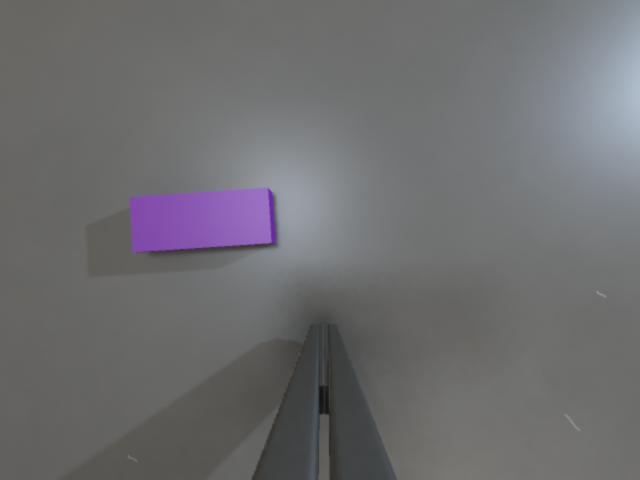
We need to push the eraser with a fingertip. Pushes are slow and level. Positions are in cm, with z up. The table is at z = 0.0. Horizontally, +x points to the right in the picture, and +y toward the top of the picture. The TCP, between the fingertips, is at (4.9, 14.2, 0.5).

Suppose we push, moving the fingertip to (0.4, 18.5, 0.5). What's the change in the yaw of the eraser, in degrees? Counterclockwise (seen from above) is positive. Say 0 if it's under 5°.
9

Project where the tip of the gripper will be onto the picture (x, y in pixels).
(215, 231)
